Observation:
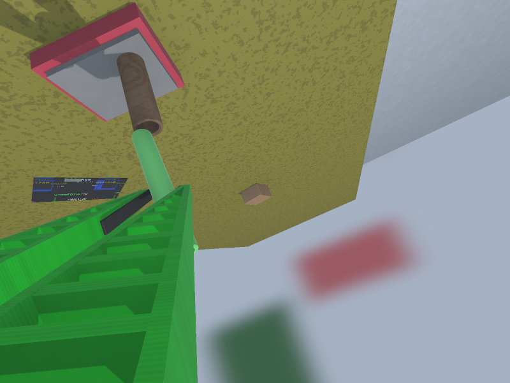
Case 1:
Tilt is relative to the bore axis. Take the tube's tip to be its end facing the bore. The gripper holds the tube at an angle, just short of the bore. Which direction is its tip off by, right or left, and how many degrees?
Left, 4 degrees
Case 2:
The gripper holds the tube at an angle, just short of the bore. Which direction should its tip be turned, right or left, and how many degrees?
Right, 4 degrees
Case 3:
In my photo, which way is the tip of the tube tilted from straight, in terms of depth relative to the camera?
Away from the camera
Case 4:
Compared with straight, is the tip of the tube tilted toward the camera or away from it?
The tip is tilted 15° away from the camera.
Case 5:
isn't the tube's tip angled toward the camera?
no
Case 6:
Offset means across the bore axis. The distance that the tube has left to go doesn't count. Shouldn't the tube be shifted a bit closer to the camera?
Yes
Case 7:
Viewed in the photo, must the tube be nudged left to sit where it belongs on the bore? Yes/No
No
